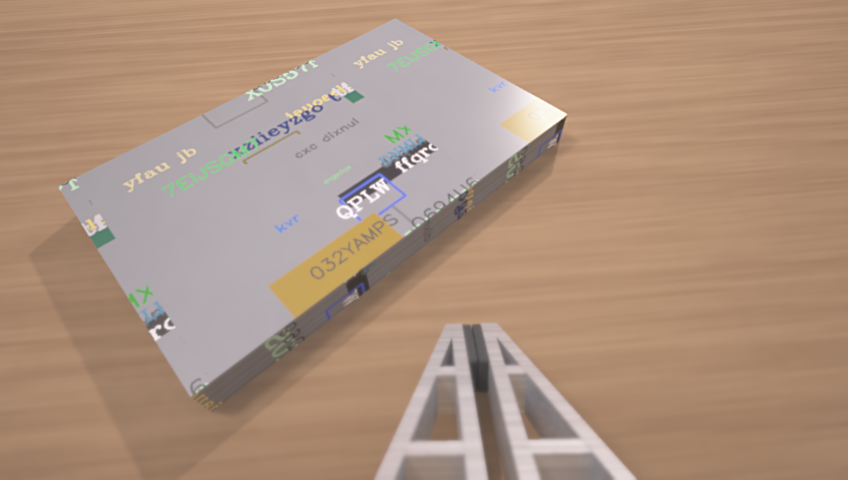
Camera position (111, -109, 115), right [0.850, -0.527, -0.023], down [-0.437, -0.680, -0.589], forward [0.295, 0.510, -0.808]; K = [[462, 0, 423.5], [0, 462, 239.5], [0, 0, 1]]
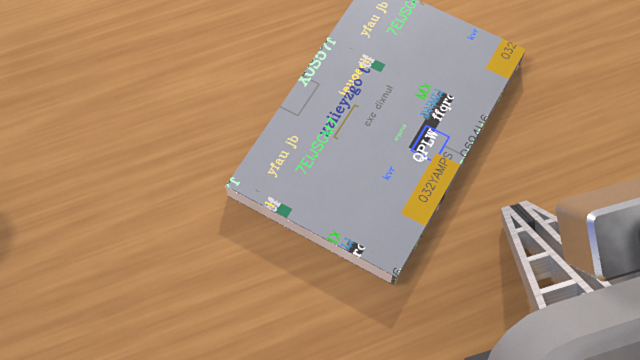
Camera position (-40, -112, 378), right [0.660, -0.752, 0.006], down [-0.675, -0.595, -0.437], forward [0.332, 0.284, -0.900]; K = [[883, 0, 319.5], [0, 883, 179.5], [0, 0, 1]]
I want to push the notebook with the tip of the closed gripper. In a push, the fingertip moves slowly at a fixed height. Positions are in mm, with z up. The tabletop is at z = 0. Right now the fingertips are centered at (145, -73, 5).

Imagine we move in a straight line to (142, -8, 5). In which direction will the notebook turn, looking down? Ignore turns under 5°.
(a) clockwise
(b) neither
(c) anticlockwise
b

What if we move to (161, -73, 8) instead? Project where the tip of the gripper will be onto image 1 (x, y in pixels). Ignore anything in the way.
(522, 302)
